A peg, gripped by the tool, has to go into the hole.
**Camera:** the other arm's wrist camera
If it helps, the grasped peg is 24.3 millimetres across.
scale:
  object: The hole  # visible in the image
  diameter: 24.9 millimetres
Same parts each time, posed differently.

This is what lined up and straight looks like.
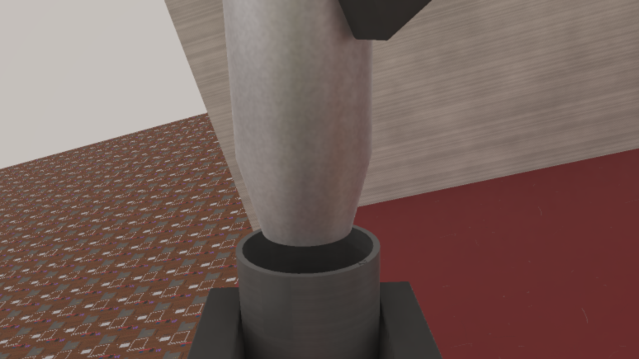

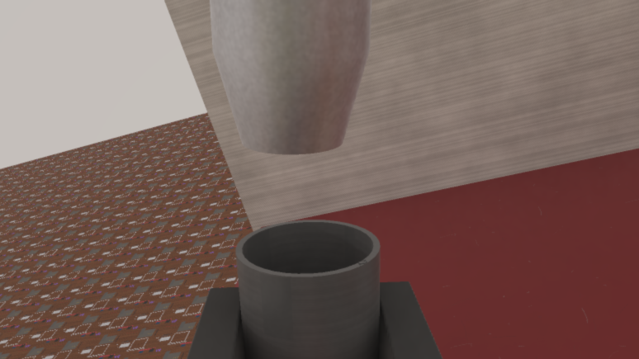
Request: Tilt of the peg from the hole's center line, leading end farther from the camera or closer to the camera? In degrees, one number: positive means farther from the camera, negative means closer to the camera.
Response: +0.9
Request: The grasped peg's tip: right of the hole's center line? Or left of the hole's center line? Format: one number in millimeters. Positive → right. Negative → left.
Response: -1.8
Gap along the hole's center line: 21.8 mm

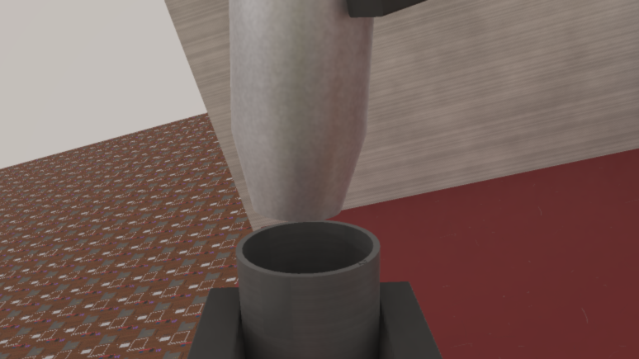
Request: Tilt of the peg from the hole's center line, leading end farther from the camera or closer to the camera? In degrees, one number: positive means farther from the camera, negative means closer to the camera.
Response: -1.4
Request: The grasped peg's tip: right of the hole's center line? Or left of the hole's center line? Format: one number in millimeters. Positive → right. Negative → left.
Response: -1.6
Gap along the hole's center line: 7.0 mm

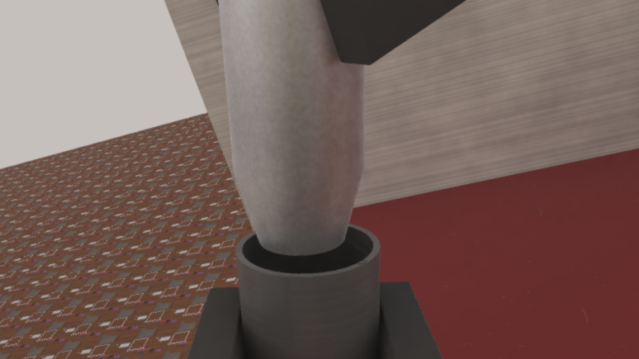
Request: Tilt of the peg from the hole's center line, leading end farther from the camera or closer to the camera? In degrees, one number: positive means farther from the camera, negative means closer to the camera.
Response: 0.0
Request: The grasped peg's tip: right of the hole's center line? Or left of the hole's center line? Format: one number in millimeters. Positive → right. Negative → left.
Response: -1.0
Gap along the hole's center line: 0.1 mm

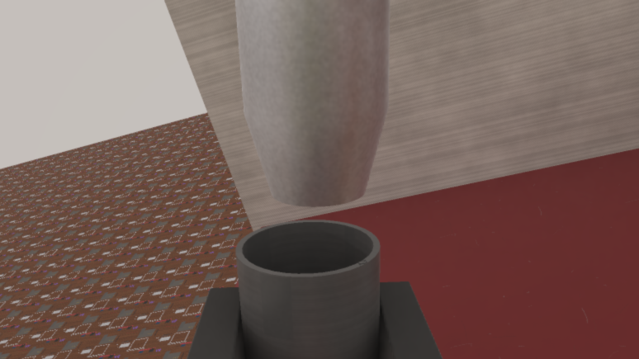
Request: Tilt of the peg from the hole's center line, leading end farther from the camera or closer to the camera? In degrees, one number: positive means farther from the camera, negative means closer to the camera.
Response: 0.0
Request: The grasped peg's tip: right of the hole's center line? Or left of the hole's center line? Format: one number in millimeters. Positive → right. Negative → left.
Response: +2.4
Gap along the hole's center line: 11.6 mm

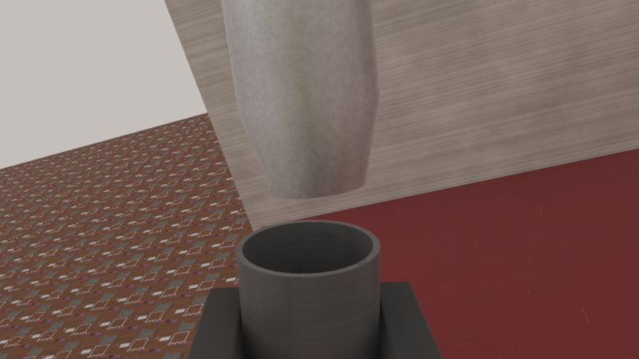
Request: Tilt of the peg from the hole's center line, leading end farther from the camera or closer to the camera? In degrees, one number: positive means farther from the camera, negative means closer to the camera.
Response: -5.9
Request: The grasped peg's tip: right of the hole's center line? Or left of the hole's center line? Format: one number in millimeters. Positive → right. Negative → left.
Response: +2.5
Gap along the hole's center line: 12.4 mm

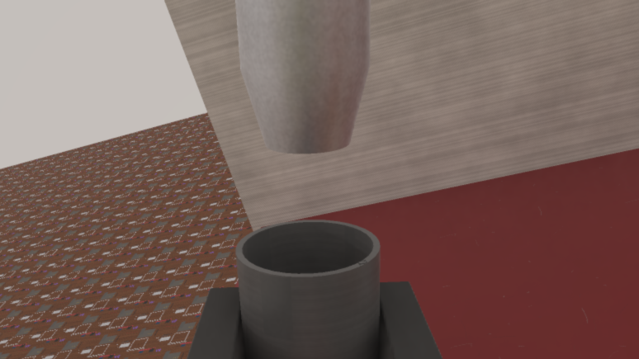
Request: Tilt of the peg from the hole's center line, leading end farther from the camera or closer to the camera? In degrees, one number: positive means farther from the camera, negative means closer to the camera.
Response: +0.2
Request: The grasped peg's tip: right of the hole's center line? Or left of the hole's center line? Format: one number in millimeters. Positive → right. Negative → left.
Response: +0.8
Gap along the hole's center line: 16.9 mm

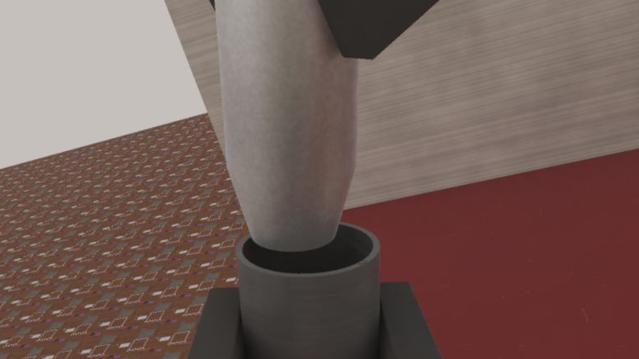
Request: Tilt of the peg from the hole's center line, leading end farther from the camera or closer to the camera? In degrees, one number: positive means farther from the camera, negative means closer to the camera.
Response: +1.9
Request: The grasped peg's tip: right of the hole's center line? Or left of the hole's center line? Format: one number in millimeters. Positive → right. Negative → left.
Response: -2.6
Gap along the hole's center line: 0.5 mm
